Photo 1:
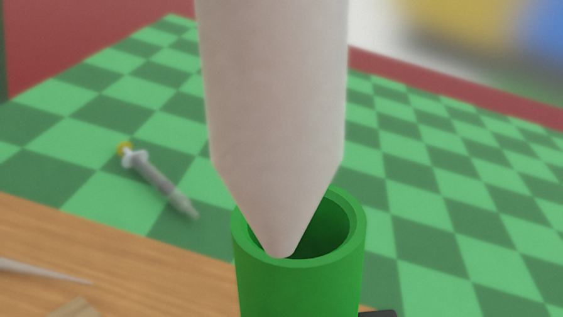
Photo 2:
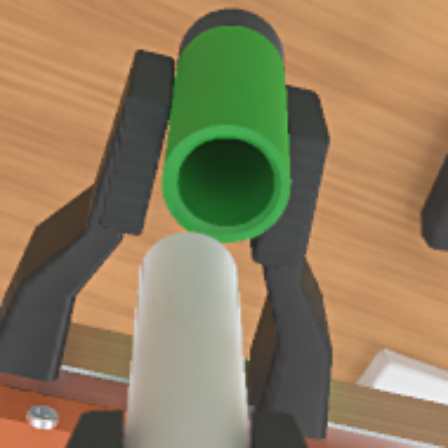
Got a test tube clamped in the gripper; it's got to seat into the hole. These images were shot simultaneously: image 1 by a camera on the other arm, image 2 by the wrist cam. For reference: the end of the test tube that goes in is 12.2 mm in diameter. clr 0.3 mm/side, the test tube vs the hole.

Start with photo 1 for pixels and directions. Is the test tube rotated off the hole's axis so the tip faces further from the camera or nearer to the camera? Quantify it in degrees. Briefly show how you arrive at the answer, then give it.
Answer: Tip at [279, 248]
20 mm back along its center line: [273, 55]
If it were straight, that would be at [273, 62]
The difference has a component of 9.2 px further from the camera
At about 4.1 px/mm, that's 9.2 / 4.1 = 2.2 mm
Its tail end leans asin(2.2 / 20) = 6° that way, so its tip points nearer to the camera
Answer: nearer, 6°

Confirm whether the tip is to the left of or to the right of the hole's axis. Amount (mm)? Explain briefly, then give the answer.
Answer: Tip at [279, 248], hole at [298, 217]
Gap along the axis ≈ 2.9 mm
Pushed straight in, it lands at [280, 268]
Its miss has a component of 18.6 px to the left
Scale that way ≈ 8.66 px/mm
Offset = 18.6 / 8.66 = 2.1 mm
Answer: left, 2.1 mm

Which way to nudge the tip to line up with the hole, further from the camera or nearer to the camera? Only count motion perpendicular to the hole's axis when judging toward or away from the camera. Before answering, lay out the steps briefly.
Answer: Photo 1: tip at [279, 248], hole at [298, 217]
Photo 2: tip at [188, 245], hole at [225, 185]
Let g be the gap along the axis, d the offset away from photo 1's camera, and s the offset to the right in photo 1
s ≈ -2.1 mm
In photo 1 it looks -3.2 mm out along the axis: 0.77 g + 0.64 d + 0.02 s = -3.2
In photo 2 it looks 7.9 mm out along the axis: 0.43 g - 0.86 d + 0.27 s = 7.9
Solving: g = 2.9 mm, d = -8.4 mm
Answer: further
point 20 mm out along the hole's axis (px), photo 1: [297, 60]
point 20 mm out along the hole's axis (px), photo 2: [223, 259]
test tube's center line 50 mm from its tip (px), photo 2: [187, 434]
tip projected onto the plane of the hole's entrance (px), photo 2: [189, 235]

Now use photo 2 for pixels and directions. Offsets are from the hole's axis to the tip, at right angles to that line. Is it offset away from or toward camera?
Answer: Away
